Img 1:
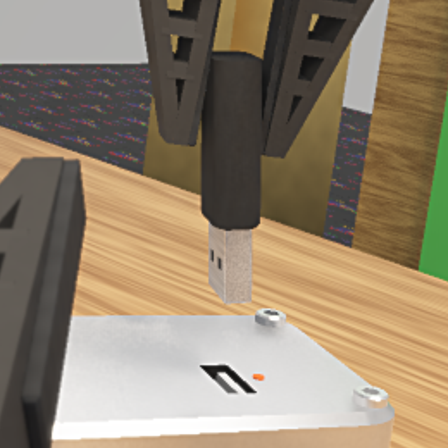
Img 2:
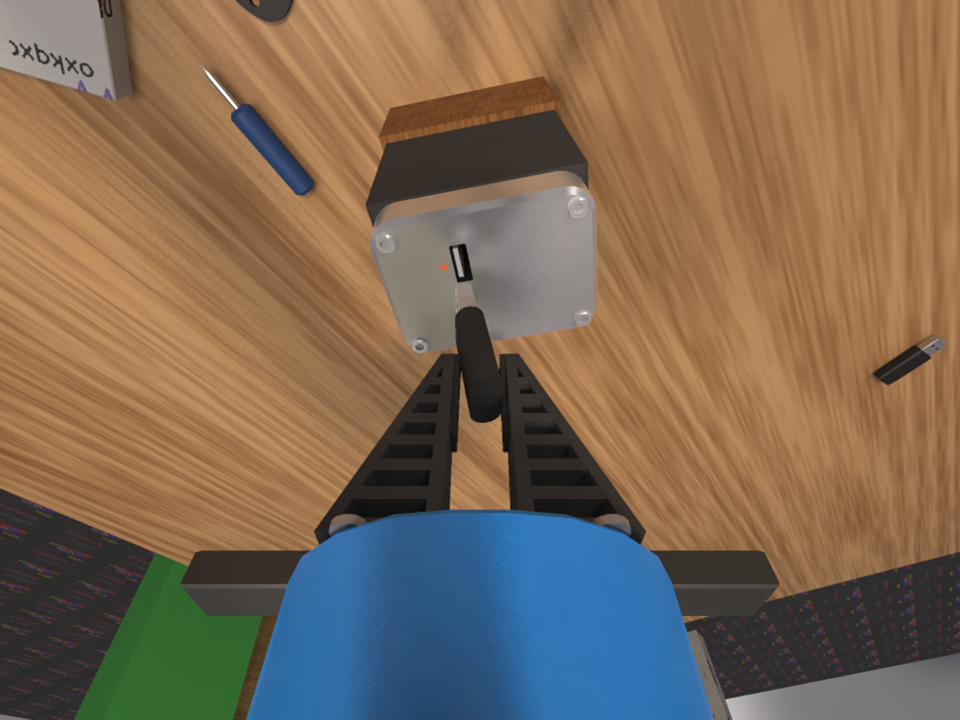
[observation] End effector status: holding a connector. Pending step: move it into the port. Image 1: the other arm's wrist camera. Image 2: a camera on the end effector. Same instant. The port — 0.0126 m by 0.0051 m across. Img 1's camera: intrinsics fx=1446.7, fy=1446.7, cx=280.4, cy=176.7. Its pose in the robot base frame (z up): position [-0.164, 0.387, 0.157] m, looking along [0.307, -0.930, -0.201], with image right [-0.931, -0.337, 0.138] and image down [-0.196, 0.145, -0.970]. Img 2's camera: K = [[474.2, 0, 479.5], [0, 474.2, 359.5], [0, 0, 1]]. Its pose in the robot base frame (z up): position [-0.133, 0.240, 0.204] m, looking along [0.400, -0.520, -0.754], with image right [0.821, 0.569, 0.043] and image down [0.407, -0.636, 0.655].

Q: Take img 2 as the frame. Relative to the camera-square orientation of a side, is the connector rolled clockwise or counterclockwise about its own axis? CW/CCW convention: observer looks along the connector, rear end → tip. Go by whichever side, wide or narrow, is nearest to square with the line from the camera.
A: clockwise
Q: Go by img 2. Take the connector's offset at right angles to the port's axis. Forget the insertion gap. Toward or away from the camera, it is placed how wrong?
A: Too far away from the camera
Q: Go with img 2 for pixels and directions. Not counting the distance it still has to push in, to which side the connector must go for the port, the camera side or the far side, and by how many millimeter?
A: To the camera side, 5 mm.
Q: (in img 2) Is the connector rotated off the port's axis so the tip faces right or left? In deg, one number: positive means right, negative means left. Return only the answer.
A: -7
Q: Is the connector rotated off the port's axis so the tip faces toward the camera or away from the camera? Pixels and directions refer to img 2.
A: toward
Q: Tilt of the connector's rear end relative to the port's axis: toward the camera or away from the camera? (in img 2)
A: away
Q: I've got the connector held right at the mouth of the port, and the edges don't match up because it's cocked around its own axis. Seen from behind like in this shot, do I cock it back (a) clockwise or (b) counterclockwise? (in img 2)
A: b
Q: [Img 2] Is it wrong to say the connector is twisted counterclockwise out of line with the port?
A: Yes
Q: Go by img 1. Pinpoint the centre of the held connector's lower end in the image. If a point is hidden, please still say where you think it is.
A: (229,293)
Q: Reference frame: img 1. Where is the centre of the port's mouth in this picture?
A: (227,379)
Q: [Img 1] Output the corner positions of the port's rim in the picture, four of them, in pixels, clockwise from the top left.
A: (198,365), (227,364), (258,393), (228,394)
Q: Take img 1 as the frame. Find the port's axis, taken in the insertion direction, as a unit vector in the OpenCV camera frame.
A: [-0.14, 0.97, 0.20]
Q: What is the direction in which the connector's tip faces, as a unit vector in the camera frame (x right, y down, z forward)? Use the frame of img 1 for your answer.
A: [-0.01, 0.98, 0.19]
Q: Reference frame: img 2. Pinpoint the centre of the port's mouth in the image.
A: (461,263)
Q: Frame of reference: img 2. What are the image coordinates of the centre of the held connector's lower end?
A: (463,301)
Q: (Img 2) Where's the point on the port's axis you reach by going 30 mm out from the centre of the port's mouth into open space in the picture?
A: (462,324)
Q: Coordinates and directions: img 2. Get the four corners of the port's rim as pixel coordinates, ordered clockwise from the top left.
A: (448,246), (465,243), (473,280), (457,283)
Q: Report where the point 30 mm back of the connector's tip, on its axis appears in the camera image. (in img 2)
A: (480,376)
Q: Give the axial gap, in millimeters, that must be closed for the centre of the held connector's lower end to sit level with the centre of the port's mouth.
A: 13 mm
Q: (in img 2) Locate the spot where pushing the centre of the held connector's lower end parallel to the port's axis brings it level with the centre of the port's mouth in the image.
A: (462,278)
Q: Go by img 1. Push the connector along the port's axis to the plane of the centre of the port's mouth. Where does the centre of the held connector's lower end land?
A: (219,367)
